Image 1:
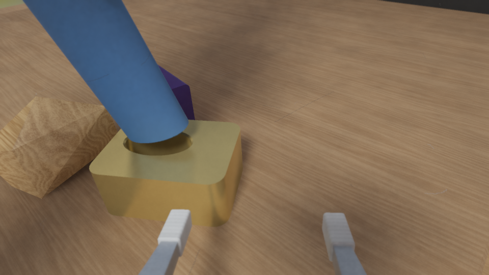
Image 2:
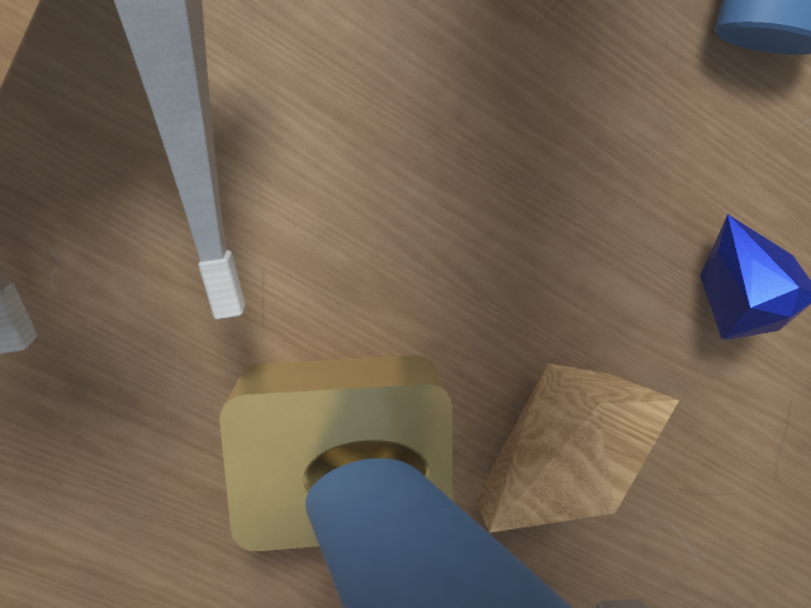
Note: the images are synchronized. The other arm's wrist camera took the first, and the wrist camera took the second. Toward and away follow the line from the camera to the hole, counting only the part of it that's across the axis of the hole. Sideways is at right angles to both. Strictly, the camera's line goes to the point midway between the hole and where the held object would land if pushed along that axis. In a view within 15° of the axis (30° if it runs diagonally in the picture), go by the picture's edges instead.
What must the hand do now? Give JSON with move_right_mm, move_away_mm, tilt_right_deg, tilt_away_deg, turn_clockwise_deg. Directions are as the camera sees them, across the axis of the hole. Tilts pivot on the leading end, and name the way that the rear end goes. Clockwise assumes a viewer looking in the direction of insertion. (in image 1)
{"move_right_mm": -1.9, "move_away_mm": -2.0, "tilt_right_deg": 16, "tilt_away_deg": 3, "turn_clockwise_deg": 0}
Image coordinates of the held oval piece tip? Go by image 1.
[158, 129]
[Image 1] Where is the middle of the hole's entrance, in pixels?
[157, 141]
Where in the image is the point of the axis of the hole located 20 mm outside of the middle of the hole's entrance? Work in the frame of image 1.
[150, 112]
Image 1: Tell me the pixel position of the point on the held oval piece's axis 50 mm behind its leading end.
[109, 56]
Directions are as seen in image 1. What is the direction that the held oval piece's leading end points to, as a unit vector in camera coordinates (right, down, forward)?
[0.28, 0.69, 0.67]
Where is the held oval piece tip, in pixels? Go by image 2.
[366, 494]
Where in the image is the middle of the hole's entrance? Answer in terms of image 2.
[367, 476]
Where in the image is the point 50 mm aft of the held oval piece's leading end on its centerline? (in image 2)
[417, 564]
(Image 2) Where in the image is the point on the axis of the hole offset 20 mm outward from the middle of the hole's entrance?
[369, 509]
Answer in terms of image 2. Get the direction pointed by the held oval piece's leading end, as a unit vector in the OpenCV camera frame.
[-0.30, -0.02, 0.95]
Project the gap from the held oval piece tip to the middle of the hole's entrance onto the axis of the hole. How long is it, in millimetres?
7 mm
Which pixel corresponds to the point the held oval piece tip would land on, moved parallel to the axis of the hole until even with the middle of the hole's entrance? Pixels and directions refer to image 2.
[365, 483]
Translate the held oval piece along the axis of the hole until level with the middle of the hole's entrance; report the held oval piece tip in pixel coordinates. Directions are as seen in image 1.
[160, 138]
